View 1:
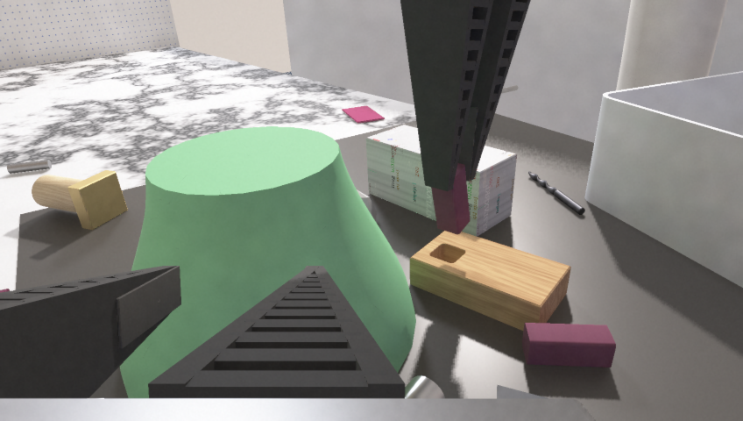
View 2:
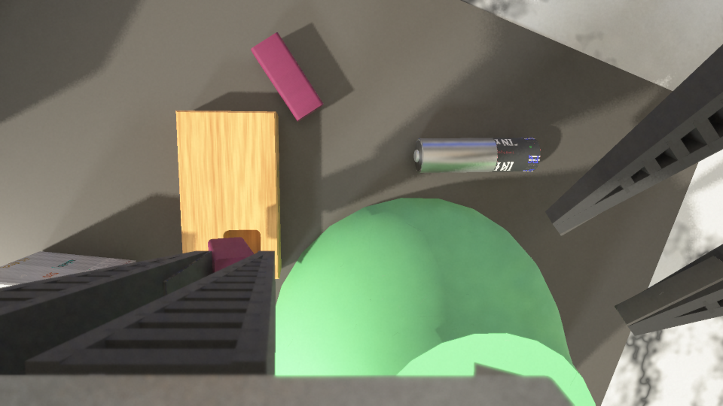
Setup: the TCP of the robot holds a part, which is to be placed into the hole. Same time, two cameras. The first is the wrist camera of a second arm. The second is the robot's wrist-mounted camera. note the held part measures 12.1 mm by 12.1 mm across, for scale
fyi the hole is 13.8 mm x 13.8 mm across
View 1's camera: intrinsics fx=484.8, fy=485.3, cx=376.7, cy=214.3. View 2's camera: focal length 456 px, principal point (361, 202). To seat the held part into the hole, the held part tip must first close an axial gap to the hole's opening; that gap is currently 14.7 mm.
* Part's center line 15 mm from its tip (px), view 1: (450, 198)
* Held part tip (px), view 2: (226, 254)
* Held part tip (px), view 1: (453, 223)
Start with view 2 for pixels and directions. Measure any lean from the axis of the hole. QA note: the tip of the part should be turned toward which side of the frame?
Right
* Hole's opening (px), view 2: (242, 247)
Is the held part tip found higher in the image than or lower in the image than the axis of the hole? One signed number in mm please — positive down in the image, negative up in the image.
-1
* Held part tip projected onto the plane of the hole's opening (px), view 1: (452, 250)
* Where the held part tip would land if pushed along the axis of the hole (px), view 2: (232, 246)
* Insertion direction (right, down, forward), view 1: [0.04, 0.88, 0.46]
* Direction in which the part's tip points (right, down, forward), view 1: [0.19, 0.76, 0.62]
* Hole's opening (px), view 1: (447, 252)
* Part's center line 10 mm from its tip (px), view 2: (229, 261)
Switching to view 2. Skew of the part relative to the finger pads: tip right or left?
Left
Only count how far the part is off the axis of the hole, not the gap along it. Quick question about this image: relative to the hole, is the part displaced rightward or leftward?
It's displaced leftward.
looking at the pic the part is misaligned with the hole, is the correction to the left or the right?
to the right
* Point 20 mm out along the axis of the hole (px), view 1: (448, 216)
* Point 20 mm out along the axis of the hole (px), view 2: (235, 260)
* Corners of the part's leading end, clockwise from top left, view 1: (449, 212), (471, 219), (458, 235), (436, 227)
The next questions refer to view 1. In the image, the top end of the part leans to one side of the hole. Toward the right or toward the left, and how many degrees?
Toward the left, 7°
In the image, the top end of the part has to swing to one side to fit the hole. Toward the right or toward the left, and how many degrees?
Toward the right, 7°
